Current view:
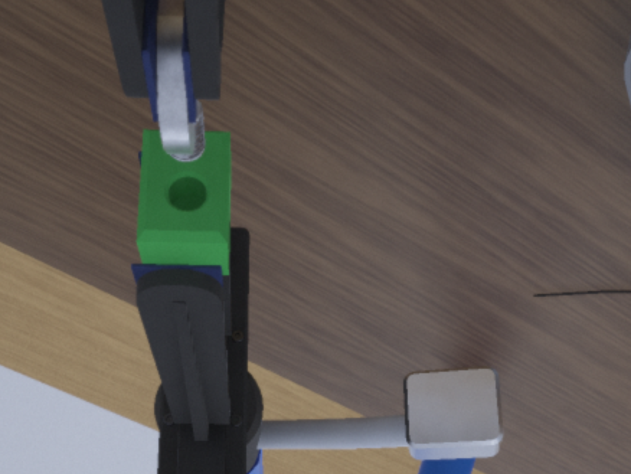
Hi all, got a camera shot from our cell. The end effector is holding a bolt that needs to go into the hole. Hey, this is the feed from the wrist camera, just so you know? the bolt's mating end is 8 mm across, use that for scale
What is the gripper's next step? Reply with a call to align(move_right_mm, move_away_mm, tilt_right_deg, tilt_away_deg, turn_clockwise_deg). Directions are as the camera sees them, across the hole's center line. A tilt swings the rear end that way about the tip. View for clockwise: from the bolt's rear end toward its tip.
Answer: align(-0.8, -4.8, 0, 0, 0)
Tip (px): (186, 146)
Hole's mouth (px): (187, 191)
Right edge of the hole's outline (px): (206, 189)
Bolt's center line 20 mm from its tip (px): (177, 74)
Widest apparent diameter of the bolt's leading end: 38 px
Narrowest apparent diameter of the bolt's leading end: 32 px
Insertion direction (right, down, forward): [-0.04, 0.26, 0.96]
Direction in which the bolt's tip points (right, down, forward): [-0.04, 0.26, 0.96]
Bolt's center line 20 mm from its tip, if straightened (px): (177, 74)
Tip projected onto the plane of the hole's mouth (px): (189, 171)
